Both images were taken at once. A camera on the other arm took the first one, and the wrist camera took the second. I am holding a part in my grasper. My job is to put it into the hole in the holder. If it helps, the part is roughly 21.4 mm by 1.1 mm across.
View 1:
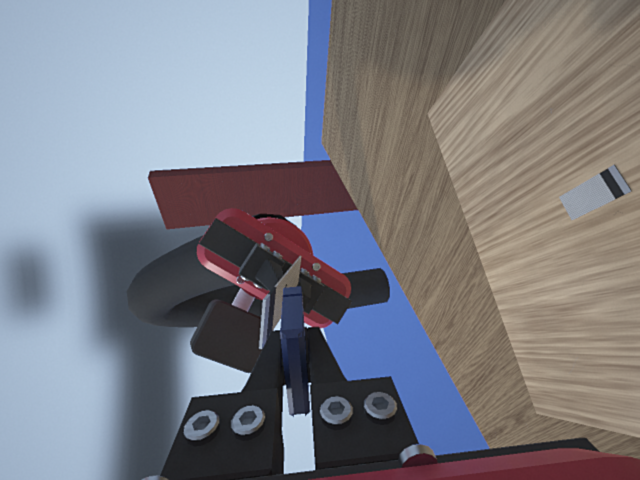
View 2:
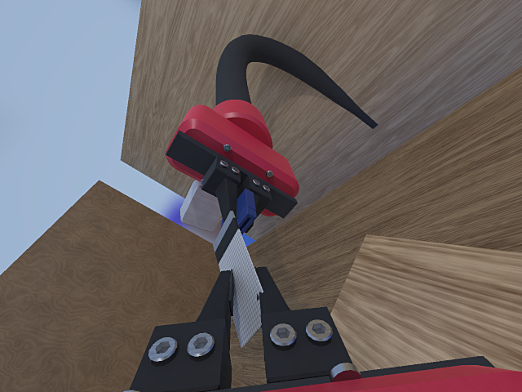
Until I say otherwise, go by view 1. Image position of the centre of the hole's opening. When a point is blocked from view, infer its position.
(295, 322)
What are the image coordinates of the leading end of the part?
(262, 325)
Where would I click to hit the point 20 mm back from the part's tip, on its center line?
(281, 298)
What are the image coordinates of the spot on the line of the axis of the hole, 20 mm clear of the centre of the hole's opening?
(295, 293)
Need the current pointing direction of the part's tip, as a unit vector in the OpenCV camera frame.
[-0.24, 0.31, -0.92]
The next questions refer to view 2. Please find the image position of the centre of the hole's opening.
(237, 233)
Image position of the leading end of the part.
(222, 228)
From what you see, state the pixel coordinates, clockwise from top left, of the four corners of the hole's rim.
(248, 217), (251, 218), (227, 247), (224, 246)
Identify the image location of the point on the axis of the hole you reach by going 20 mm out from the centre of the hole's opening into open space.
(238, 264)
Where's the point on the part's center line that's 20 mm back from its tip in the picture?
(235, 268)
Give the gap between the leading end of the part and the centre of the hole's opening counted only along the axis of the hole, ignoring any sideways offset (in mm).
12
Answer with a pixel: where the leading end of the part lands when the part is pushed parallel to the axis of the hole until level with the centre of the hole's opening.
(223, 212)
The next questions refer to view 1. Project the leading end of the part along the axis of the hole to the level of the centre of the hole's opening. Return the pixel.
(258, 345)
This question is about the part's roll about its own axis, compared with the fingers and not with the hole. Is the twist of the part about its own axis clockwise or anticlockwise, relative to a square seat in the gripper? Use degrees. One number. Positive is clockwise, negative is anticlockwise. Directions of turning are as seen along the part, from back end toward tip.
29
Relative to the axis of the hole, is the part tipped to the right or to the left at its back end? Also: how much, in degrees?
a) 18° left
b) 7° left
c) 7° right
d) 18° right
d
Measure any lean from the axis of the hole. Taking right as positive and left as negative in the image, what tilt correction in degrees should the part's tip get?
18°
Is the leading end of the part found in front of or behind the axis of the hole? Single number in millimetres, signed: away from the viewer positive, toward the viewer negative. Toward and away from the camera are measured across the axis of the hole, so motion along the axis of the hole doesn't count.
9
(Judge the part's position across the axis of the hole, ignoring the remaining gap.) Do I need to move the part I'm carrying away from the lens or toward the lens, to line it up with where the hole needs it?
I need to move it toward the lens.
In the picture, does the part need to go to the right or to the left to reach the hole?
It needs to go to the right.
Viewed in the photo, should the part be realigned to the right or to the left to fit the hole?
Right
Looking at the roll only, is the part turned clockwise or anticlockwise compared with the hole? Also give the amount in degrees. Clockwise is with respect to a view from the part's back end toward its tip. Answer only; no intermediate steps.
11° anticlockwise
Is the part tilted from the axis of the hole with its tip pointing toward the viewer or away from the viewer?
Away
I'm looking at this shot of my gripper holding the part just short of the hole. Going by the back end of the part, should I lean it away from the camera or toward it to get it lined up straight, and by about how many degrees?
Away from the camera, 3°
